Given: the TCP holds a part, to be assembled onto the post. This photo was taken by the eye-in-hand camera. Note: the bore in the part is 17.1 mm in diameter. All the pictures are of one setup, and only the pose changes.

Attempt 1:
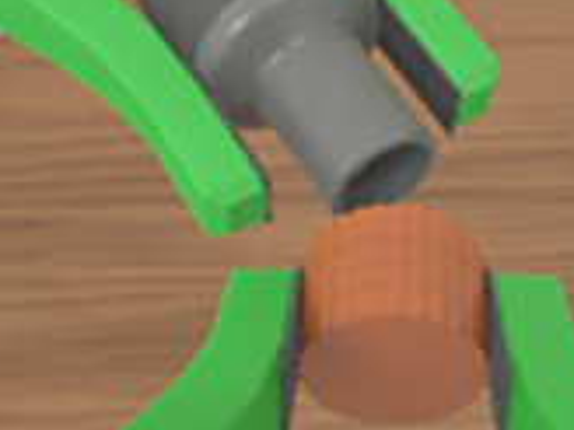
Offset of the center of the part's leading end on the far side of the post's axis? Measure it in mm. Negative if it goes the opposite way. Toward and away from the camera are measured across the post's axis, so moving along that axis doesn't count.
-3.1
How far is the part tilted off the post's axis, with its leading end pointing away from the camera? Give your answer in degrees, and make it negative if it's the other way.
23.9

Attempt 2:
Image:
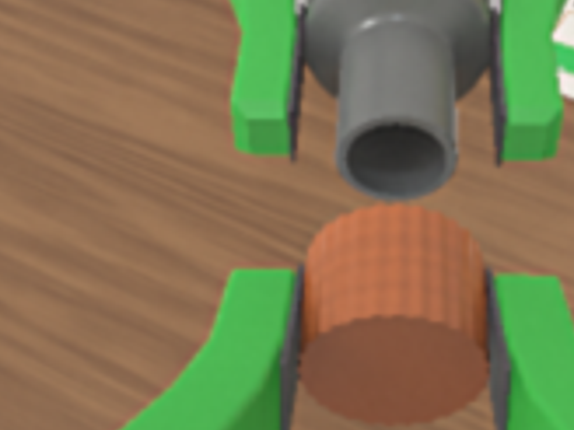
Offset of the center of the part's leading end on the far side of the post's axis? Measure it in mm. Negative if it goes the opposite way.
0.0
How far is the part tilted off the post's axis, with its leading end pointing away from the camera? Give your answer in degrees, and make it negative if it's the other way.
0.0

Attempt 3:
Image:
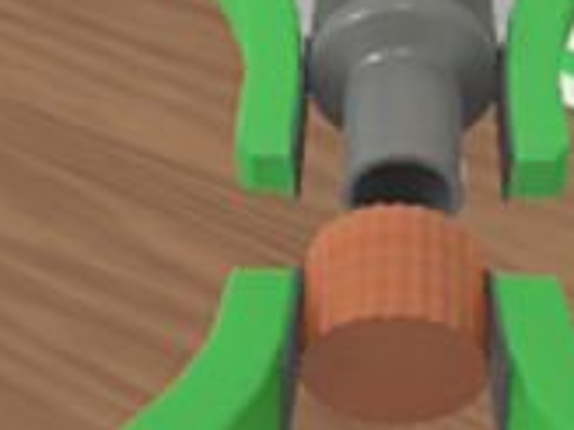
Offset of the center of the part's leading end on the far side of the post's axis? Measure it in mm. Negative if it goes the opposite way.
-2.4
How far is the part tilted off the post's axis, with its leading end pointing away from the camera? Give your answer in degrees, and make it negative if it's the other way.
0.0

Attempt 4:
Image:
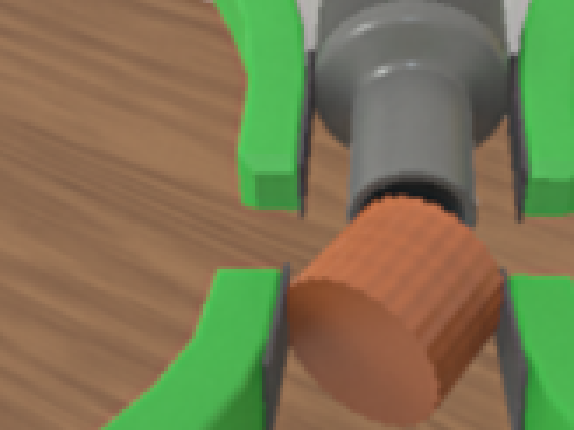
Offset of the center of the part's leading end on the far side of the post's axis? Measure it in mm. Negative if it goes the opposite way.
1.1
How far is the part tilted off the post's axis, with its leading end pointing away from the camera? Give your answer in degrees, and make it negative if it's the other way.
5.7

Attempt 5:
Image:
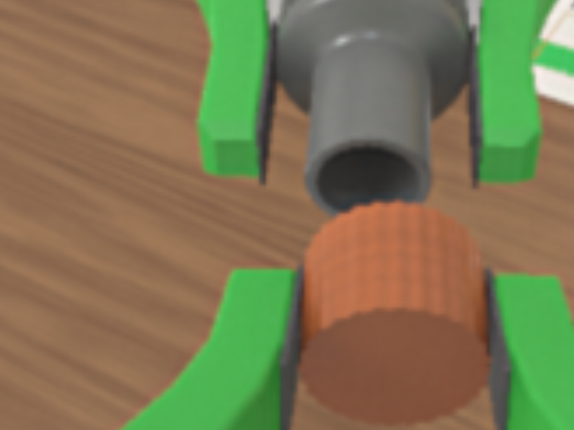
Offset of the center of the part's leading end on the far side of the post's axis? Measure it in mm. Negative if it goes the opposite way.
1.4
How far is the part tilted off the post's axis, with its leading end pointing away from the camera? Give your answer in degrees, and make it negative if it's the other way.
2.5

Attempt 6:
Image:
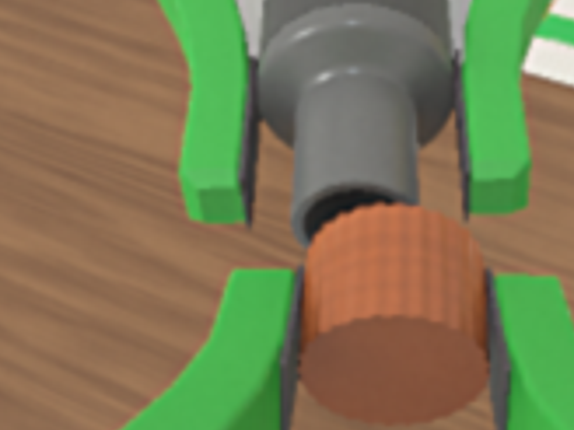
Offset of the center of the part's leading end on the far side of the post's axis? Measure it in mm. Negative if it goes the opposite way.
-0.1
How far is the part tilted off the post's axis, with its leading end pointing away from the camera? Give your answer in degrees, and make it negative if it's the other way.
1.3

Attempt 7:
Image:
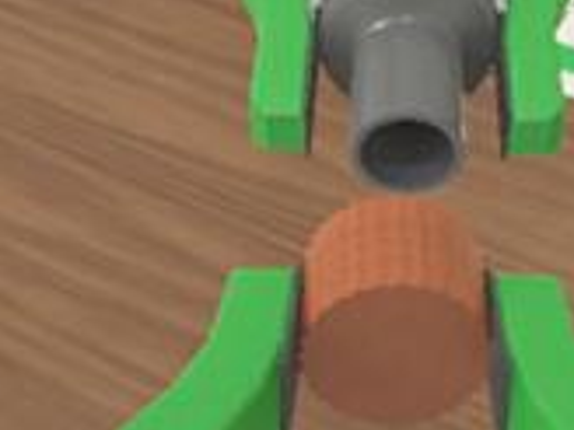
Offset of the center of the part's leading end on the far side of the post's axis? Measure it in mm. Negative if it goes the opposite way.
-4.0
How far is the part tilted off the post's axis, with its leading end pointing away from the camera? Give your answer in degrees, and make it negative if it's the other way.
10.6
